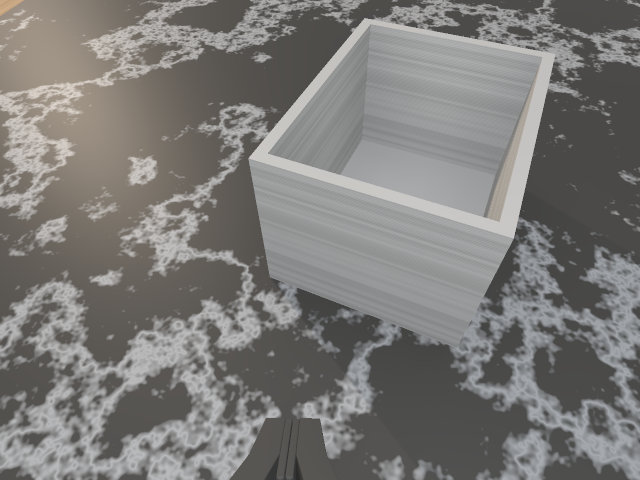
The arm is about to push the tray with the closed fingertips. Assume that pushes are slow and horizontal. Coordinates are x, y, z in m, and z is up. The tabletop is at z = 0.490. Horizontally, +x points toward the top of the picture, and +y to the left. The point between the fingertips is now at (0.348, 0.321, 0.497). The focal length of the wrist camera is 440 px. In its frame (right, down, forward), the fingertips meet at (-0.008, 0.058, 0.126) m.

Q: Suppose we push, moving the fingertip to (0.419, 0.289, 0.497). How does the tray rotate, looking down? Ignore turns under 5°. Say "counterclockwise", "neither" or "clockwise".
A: neither

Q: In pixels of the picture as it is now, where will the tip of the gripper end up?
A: (382, 246)

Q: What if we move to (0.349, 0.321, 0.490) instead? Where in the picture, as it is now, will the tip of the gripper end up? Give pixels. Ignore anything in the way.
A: (294, 444)
